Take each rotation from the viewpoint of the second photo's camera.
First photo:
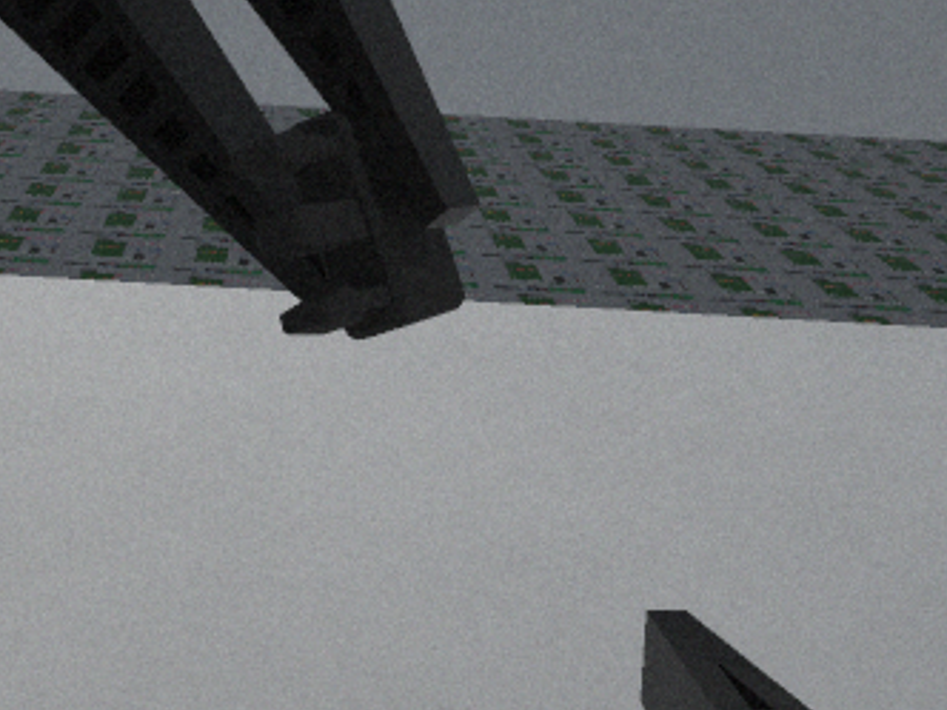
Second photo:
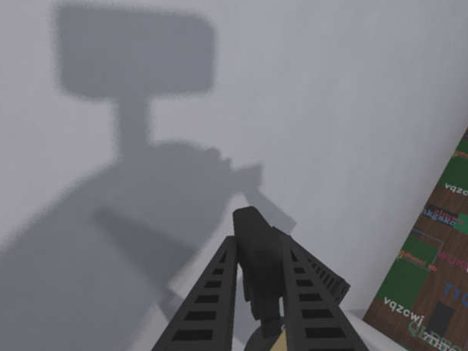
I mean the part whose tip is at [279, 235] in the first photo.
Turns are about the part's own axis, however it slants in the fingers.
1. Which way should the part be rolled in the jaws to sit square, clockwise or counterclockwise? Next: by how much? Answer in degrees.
Clockwise, 20 degrees

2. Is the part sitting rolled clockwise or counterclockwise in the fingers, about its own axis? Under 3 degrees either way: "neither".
Counterclockwise
